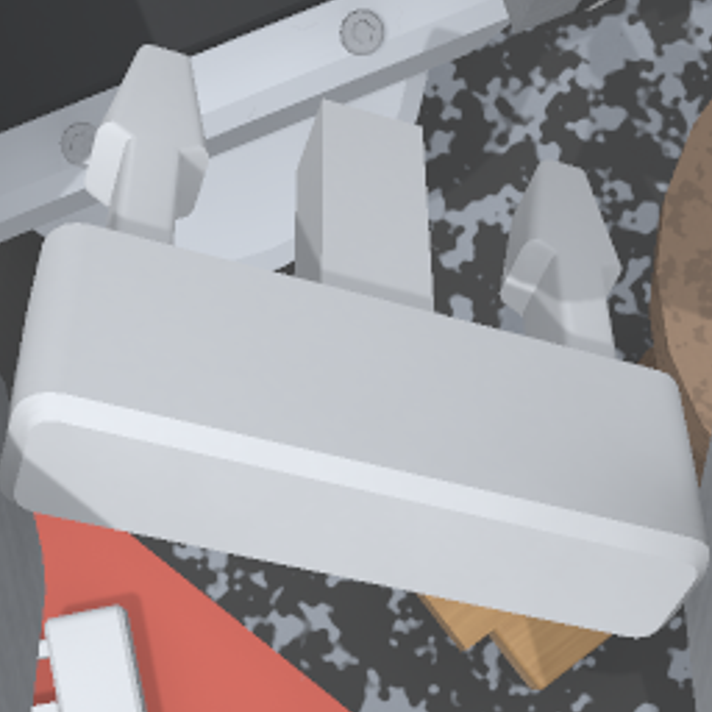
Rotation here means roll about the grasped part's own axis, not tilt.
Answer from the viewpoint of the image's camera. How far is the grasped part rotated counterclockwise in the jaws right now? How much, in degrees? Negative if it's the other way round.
-19
